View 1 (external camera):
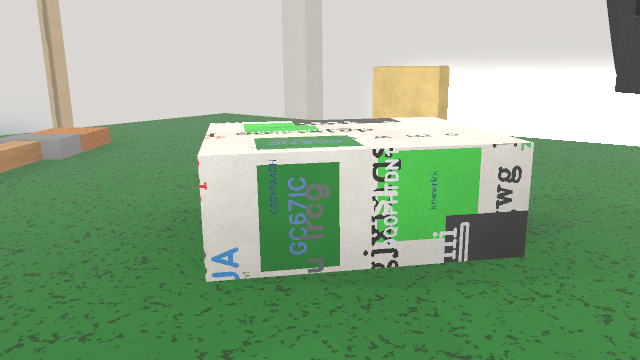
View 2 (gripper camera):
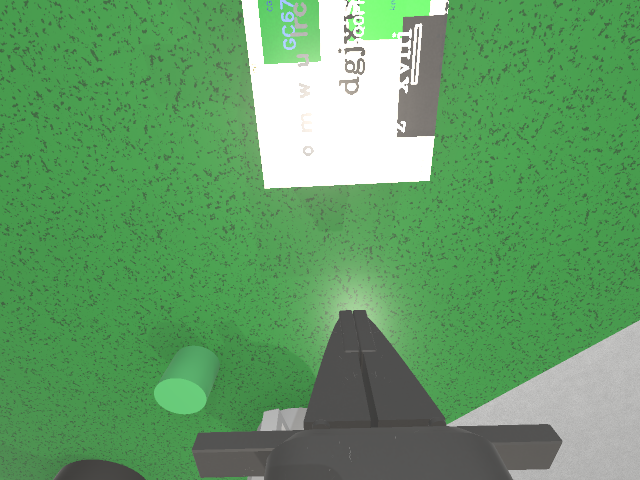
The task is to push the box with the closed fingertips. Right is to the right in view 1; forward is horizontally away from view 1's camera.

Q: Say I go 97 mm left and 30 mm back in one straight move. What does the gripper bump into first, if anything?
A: Nothing
